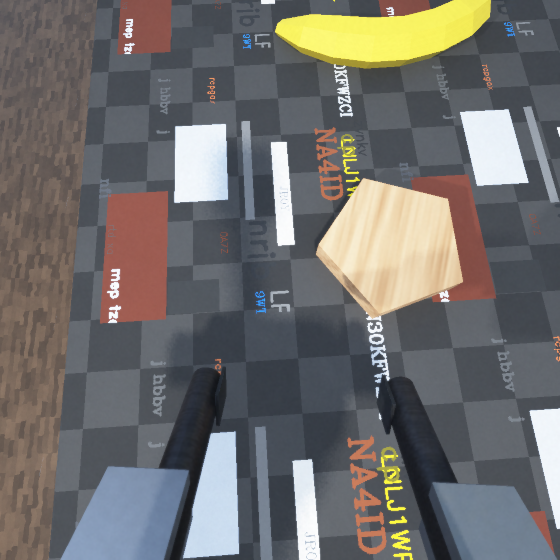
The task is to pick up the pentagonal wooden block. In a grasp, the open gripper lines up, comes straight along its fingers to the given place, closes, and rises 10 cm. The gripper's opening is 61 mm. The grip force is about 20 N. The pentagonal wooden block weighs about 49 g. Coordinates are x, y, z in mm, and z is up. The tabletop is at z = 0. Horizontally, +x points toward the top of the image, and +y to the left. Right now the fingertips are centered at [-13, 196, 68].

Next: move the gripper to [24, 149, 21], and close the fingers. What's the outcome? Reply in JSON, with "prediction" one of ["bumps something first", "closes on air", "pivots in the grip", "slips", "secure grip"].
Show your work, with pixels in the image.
Open fingertips: [325, 313] and [436, 318]
Their height above the table: 21 mm
Way in: clear.
Between the pads: nothing. They close 5 mm short of it.
Answer: {"prediction": "closes on air"}
